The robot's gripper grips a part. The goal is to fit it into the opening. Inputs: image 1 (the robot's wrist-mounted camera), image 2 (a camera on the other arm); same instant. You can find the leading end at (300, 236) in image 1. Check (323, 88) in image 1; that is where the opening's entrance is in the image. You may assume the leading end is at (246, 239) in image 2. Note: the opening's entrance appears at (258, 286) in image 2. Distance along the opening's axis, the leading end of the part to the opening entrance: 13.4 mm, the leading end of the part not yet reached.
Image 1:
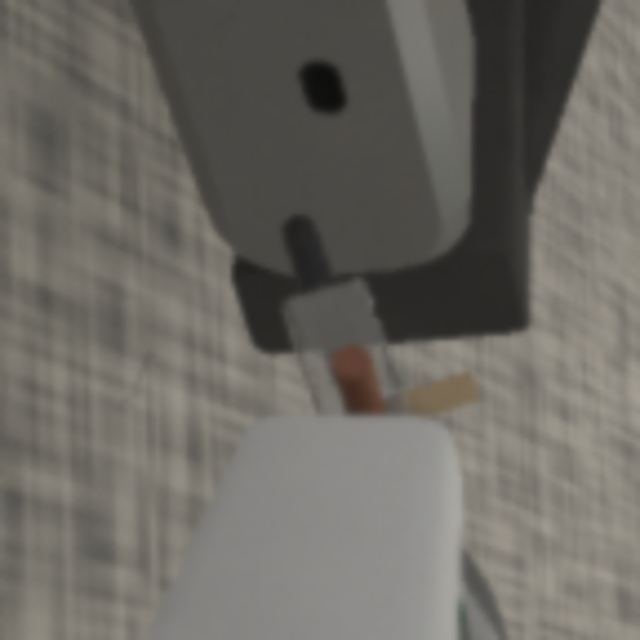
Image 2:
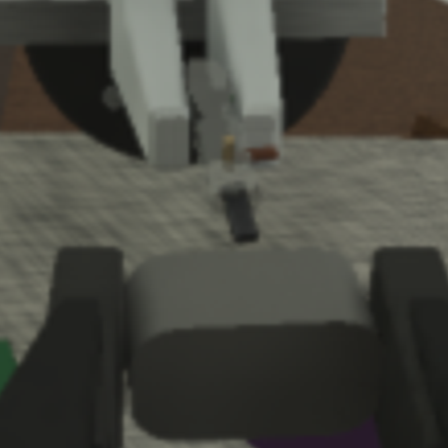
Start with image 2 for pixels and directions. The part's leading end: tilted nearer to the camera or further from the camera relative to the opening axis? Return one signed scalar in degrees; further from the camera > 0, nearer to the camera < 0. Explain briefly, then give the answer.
Leading end at (246, 239)
30 mm back along its center line: (210, 103)
If it were straight, that would be at (223, 146)
The difference has a component of 48.3 px nearer to the camera
At about 5.31 px/mm, that's 48.3 / 5.31 = 9.1 mm
Its rear end leans asin(9.1 / 30) = 18° that way, so its leading end points further from the camera
So: 18

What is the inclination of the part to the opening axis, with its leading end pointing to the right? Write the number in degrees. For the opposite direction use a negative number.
1

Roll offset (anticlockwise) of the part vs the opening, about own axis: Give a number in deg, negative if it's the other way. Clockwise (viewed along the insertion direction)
-2
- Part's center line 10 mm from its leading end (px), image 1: (344, 358)
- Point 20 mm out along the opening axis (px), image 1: (303, 315)
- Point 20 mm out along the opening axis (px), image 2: (240, 213)
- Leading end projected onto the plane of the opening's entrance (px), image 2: (258, 290)
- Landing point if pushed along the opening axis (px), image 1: (314, 88)
